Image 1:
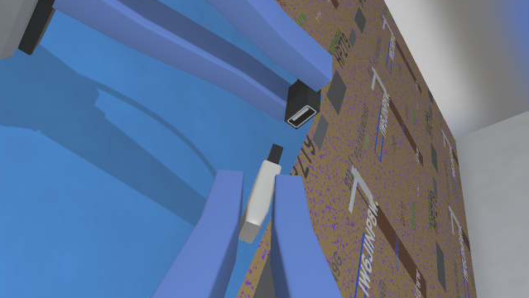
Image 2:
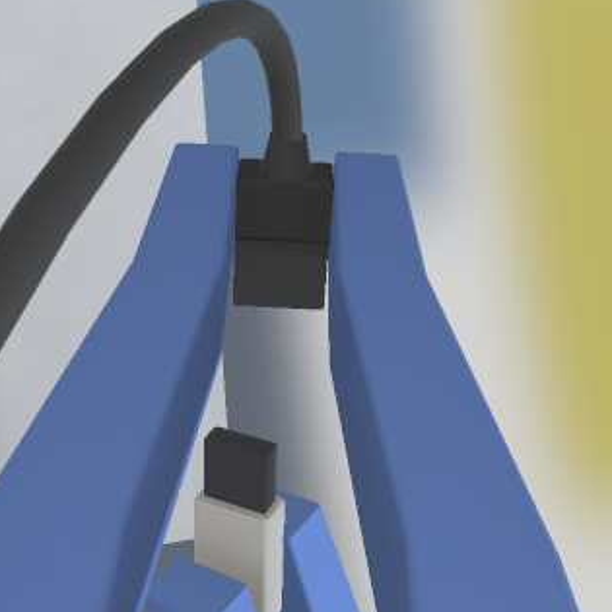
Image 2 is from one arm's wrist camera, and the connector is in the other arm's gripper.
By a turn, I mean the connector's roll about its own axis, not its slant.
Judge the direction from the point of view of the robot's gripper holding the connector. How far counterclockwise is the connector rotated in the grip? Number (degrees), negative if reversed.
-14
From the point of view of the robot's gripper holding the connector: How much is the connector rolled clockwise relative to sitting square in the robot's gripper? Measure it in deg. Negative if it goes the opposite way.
14
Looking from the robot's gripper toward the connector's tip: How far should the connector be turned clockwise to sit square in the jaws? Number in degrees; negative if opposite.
-14
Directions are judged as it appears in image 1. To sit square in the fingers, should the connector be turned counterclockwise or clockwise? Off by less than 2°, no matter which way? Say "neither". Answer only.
counterclockwise
